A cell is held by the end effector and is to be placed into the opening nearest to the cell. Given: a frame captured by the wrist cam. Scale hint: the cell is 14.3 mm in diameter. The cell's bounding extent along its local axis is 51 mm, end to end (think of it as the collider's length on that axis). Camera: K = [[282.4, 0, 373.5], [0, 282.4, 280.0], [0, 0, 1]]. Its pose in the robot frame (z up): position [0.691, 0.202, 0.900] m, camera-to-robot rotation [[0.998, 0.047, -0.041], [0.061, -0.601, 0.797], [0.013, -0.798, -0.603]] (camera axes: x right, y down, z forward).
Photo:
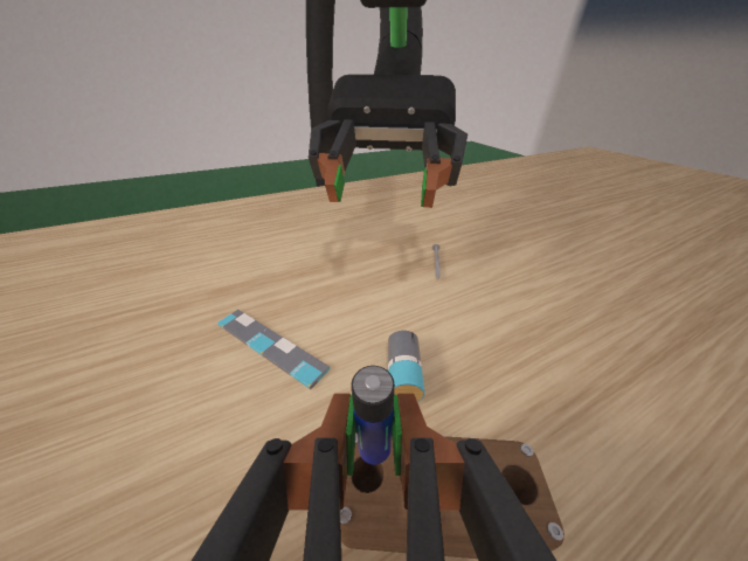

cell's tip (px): x=374, y=446
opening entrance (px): x=367, y=472
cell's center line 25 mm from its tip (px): x=373, y=419
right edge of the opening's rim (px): x=384, y=472
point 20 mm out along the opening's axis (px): x=367, y=456
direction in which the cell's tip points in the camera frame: [0.01, 0.78, 0.63]
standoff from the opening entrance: 33.0 mm
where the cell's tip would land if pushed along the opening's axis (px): x=373, y=475
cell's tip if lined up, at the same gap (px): x=367, y=443
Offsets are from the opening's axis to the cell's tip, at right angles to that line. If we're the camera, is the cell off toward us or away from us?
toward us
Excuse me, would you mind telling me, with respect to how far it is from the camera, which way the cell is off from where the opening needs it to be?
Too near the camera
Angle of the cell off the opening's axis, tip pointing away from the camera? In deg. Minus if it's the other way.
1.8
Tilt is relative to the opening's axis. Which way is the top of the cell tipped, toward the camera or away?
toward
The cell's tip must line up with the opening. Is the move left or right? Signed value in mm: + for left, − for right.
3.3
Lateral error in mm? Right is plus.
3.3 mm
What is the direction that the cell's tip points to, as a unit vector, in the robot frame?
[0.03, 0.03, -1.00]
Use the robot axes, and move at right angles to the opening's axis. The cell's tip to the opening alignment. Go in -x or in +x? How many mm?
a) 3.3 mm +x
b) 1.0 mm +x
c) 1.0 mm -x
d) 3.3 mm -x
d
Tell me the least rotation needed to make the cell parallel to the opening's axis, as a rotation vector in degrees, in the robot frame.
[-2, 1, 0]
